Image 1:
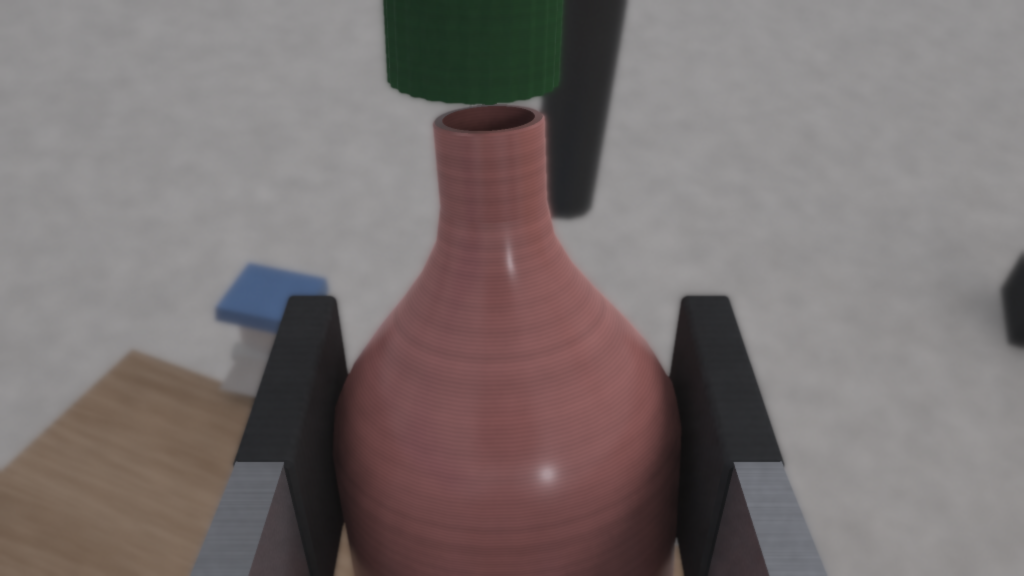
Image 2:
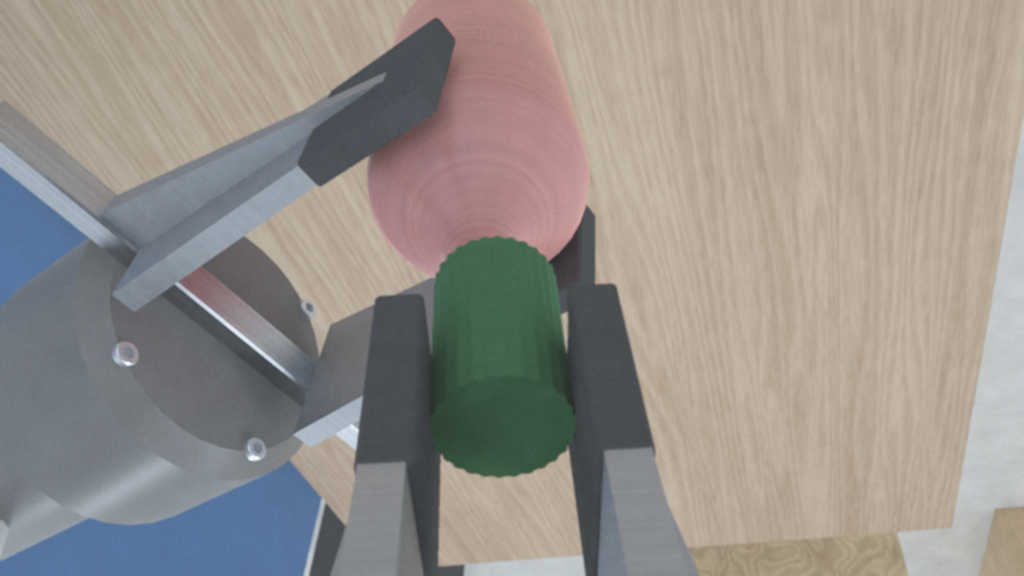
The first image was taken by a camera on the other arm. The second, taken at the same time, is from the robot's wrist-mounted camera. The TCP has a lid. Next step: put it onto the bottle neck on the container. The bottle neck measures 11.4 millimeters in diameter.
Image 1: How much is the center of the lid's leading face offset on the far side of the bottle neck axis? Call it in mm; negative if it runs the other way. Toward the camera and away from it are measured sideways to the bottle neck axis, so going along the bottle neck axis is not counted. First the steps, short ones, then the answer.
Image 1: leading end at [473, 78], bottle neck at [488, 117]
Image 2: leading end at [495, 286], bottle neck at [483, 291]
Let g be the gap along the axis, d the offset away from image 1's camera, and s the offset to the right in image 1
s ≈ -1.3 mm
In image 1 it looks 4.0 mm out along the axis: 0.97 g + 0.26 d = 4.0
In image 2 it looks 1.8 mm across the axis (right is positive): 0.79 d + 0.61 s = 1.8
Solving: g = 3.2 mm, d = 3.3 mm
Answer: +3.3
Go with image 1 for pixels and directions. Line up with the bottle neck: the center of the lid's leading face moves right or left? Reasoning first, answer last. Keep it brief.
Leading end at [473, 78], bottle neck at [488, 117]
Gap along the axis ≈ 3.3 mm
Pushed straight on, it lands at [475, 110]
Its miss has a component of 12.4 px left
Scale that way ≈ 9.75 px/mm
Offset = 12.4 / 9.75 = 1.3 mm
Answer: right
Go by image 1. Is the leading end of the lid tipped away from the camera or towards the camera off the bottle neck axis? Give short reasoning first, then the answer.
If it were straight, the lid would be seen about 77° from end-on
It's seen about 74° from end-on
Its rear end leans 77 - 74 = 3° towards the camera, so its leading end points away from the camera
Answer: away
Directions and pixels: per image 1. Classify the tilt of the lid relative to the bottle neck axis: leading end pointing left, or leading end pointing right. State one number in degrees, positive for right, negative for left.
-4
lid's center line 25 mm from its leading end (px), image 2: [501, 411]
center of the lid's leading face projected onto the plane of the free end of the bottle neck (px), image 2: [494, 274]
